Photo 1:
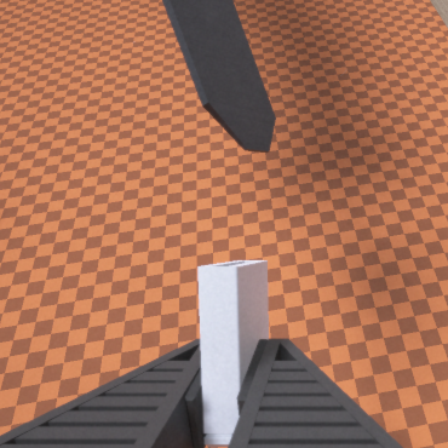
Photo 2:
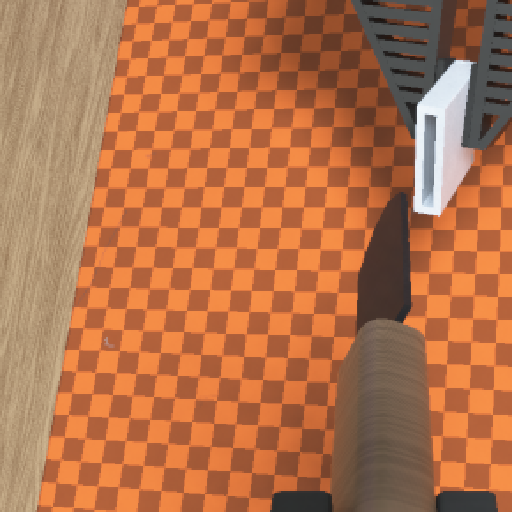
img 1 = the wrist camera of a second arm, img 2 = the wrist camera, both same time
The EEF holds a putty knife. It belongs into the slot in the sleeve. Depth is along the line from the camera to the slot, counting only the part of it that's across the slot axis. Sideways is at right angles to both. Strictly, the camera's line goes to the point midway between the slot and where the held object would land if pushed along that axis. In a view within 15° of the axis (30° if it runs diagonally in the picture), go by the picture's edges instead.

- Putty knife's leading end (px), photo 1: x=257, y=151
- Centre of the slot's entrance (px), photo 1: x=237, y=263
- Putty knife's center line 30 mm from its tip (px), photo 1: x=202, y=4
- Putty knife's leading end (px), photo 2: x=381, y=216
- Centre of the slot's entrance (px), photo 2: x=429, y=162
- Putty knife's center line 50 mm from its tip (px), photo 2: x=381, y=363
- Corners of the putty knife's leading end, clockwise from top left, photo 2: x=387, y=201, x=390, y=203, x=376, y=231, x=373, y=230
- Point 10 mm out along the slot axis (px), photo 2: x=415, y=180
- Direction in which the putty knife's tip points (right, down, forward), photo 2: [0.00, -0.58, 0.82]
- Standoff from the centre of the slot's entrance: 2.2 cm
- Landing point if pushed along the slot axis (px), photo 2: x=413, y=172
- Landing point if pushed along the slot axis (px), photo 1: x=259, y=262
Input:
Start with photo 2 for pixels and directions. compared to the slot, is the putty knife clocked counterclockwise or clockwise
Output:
clockwise
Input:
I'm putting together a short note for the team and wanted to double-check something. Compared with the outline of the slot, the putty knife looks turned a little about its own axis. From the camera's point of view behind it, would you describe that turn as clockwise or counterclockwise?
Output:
Clockwise
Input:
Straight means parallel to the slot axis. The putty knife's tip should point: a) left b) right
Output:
b
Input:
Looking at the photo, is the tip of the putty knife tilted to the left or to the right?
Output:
To the left.
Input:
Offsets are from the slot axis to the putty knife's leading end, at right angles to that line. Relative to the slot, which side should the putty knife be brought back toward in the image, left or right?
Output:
Right
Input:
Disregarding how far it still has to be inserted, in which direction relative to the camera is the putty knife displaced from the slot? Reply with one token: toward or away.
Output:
away
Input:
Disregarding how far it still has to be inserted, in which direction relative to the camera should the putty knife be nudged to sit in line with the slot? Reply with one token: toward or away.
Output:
toward
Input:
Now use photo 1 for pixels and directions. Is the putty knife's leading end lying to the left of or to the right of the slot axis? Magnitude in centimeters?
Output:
Right, 0.4 cm
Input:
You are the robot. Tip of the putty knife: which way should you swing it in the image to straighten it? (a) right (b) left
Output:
b
